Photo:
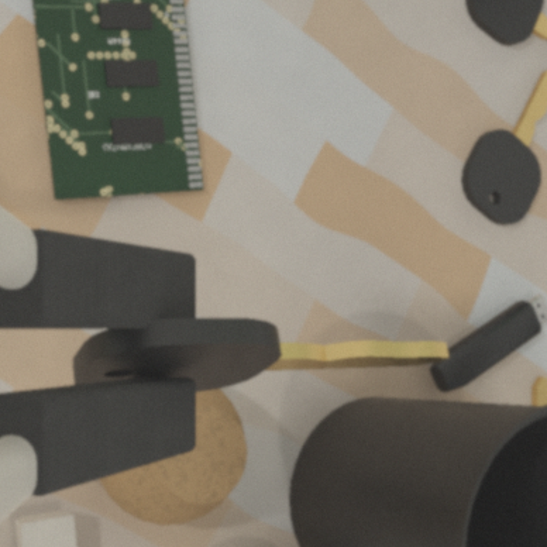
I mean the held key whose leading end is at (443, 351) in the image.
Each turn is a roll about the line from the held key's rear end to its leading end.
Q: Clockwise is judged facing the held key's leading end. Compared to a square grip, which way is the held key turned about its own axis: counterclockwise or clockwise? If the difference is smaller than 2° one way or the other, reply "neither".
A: Clockwise
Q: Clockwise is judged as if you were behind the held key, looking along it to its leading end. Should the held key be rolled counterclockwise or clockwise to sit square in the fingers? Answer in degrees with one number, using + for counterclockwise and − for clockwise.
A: -18
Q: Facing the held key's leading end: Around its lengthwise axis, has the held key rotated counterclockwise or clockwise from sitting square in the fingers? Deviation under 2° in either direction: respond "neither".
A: Clockwise
